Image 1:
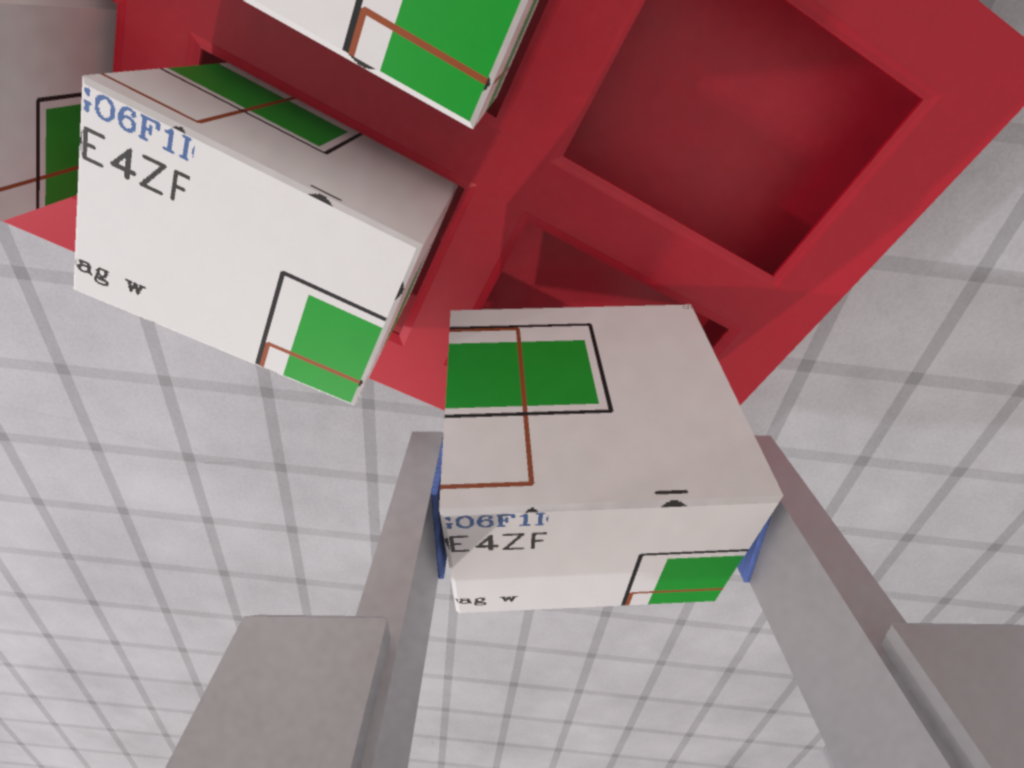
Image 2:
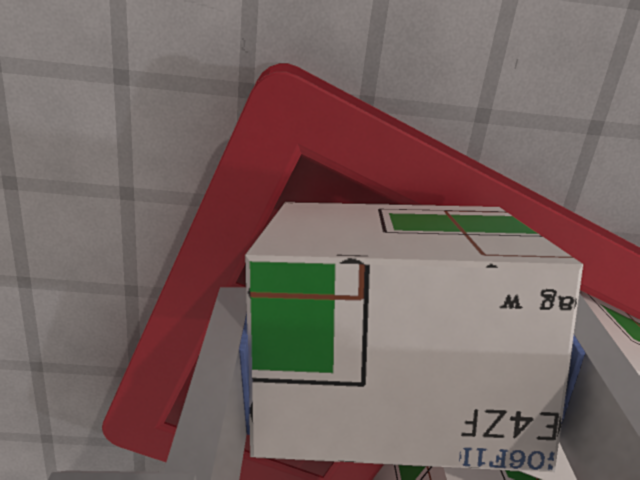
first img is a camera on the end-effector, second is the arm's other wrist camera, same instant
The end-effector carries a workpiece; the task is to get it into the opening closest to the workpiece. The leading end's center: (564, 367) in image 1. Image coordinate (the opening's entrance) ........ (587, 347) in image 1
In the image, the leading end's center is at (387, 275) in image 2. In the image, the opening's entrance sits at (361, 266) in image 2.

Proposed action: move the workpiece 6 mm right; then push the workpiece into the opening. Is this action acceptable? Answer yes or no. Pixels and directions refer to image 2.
No. That move goes the wrong way. Swing the workpiece's tail end 2.3 degrees right and 12.2 degrees farther from the camera, pivoting on its leading end. Roll it 26.8 degrees clockwise, as seen from its tail end. Move the workpiece 6 mm left. Then slide it straight in.
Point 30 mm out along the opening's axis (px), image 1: (599, 423)
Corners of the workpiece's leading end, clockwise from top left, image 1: (454, 311), (685, 305), (654, 413), (464, 419)
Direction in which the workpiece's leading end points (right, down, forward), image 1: [-0.05, -0.70, 0.71]
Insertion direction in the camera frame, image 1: [0.05, -0.55, 0.83]
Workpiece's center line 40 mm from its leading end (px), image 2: (401, 346)
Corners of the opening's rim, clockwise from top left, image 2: (301, 154), (489, 246), (410, 358), (234, 284)
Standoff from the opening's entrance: 8 mm
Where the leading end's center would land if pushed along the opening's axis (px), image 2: (383, 261)
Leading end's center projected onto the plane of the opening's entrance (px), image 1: (563, 351)
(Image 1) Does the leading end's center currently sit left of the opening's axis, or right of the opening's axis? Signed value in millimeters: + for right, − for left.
-6
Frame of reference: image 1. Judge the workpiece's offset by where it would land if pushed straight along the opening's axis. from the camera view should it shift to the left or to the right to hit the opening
to the right
